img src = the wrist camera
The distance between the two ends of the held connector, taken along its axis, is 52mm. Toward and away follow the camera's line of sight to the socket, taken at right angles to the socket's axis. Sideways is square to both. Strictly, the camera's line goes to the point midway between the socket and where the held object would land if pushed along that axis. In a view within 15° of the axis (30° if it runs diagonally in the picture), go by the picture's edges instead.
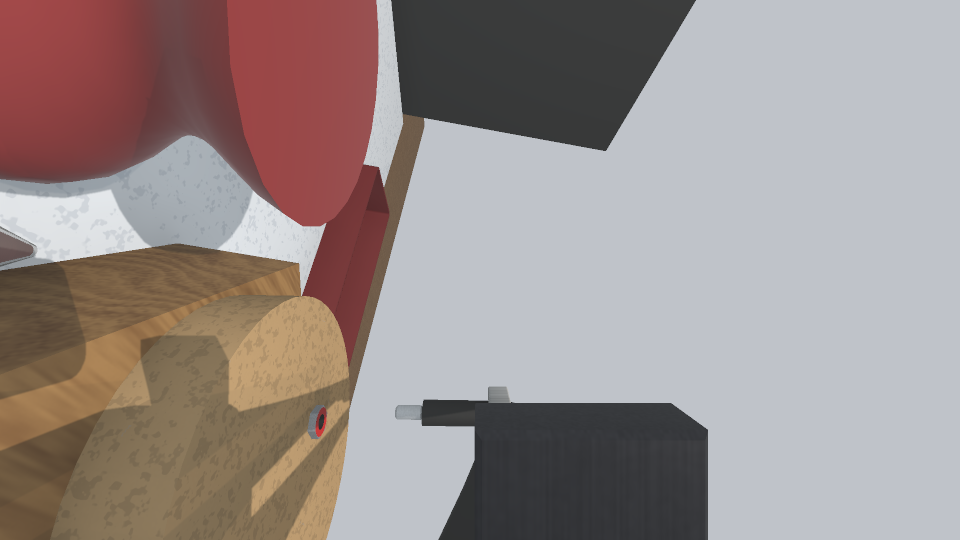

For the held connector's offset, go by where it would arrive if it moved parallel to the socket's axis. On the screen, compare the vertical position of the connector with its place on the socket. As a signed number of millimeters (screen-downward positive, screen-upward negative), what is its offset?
-4.0 mm

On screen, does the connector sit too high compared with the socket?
Yes

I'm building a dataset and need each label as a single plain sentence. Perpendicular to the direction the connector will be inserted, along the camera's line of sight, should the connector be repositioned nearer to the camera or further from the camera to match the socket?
It should be repositioned further from the camera.

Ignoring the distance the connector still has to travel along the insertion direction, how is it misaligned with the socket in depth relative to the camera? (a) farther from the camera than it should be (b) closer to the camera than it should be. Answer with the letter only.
b

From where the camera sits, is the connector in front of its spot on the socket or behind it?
in front
